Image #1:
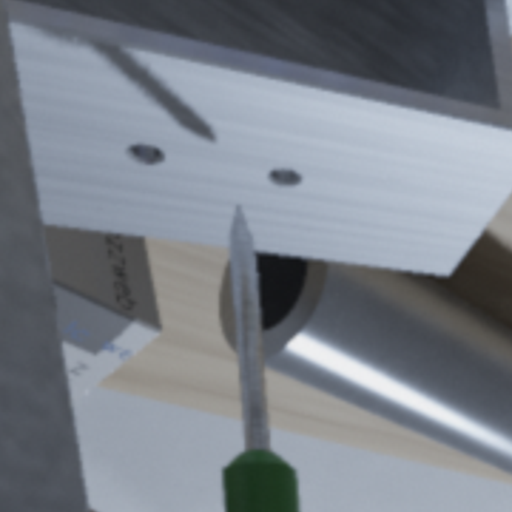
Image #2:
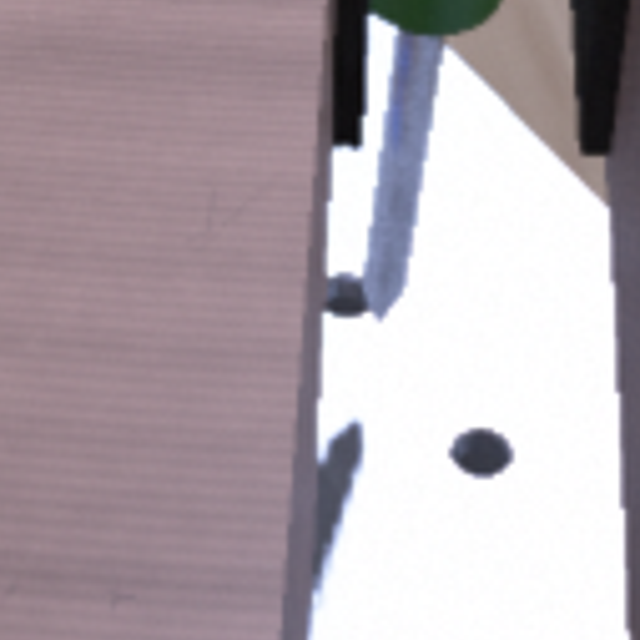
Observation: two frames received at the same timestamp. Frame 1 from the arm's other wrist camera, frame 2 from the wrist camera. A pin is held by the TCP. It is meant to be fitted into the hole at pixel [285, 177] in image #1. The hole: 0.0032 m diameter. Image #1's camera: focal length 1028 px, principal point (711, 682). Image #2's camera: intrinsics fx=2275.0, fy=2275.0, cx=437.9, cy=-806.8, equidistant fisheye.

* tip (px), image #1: (238, 205)
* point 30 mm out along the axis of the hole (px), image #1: (317, 414)
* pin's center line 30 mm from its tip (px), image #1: (258, 453)
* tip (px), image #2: (378, 322)
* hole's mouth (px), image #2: (346, 295)
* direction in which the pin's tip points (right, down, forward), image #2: [-0.10, 0.89, 0.45]
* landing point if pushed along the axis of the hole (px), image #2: (374, 372)
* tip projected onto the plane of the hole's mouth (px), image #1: (232, 159)
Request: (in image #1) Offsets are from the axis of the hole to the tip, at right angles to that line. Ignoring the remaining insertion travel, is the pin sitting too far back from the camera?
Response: No.
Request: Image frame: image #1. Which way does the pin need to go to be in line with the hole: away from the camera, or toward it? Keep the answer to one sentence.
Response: It needs to go away from the camera.
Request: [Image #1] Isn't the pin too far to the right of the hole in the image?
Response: No
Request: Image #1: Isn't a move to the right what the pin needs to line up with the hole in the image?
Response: Yes
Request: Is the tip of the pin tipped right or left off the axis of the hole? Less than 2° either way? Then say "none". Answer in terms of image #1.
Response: right
